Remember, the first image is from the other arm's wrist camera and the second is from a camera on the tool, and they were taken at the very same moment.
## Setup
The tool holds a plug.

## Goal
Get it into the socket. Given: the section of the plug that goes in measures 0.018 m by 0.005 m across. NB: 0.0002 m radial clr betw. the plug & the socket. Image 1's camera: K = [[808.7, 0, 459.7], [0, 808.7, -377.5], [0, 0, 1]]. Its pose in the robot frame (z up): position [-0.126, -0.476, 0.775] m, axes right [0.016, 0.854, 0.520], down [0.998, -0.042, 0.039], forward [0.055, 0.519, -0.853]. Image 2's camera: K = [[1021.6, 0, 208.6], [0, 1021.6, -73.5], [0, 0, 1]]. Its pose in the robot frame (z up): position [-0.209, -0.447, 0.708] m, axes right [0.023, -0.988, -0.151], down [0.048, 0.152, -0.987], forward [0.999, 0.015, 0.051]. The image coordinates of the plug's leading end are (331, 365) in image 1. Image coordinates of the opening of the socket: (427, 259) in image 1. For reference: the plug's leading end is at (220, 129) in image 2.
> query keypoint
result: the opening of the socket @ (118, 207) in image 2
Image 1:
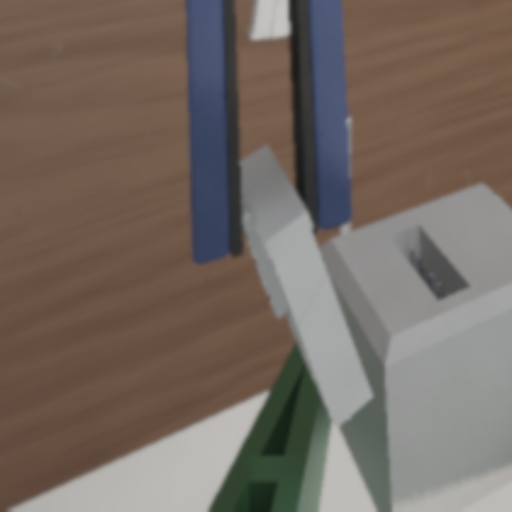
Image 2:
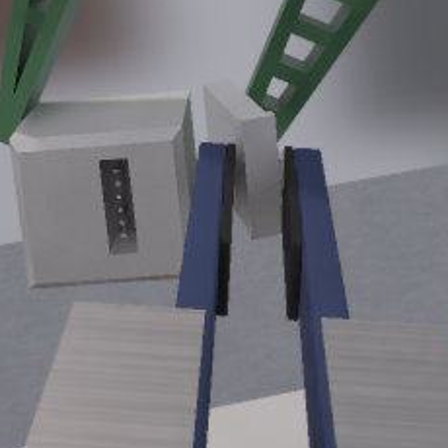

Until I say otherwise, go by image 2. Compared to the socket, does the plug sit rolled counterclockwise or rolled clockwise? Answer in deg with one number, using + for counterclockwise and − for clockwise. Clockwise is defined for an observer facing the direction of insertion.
0

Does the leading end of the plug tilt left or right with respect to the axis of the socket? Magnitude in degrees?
left, 17°

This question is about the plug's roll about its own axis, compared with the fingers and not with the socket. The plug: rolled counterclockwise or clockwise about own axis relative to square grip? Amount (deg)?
counterclockwise, 8°

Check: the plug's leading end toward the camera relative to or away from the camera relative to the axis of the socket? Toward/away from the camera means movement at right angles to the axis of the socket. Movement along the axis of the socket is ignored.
toward

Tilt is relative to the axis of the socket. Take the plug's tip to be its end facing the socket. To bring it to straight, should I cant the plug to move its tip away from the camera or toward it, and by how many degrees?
Tip toward the camera, 6°

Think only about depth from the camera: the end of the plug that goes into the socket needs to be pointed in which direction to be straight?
Toward the camera

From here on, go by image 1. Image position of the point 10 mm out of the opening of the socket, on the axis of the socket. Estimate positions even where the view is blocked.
(423, 189)

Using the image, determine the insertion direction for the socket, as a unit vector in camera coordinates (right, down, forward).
[0.07, 0.99, -0.14]

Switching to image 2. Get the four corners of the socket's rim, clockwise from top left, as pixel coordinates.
(98, 160), (127, 158), (138, 253), (110, 255)

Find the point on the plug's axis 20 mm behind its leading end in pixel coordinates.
(254, 168)

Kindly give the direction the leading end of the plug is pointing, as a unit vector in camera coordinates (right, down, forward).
[-0.27, -0.12, 0.96]

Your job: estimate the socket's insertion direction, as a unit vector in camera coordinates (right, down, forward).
[0.04, -0.15, 0.99]

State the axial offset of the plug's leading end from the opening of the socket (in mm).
0.8 mm

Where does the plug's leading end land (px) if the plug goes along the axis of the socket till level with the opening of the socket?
(220, 128)

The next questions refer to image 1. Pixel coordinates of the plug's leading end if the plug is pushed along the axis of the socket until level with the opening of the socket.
(331, 372)

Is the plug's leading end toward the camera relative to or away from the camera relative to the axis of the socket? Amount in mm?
toward, 19.4 mm

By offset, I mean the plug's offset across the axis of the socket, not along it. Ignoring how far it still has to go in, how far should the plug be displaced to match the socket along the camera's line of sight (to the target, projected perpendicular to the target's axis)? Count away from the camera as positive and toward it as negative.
+19.4 mm
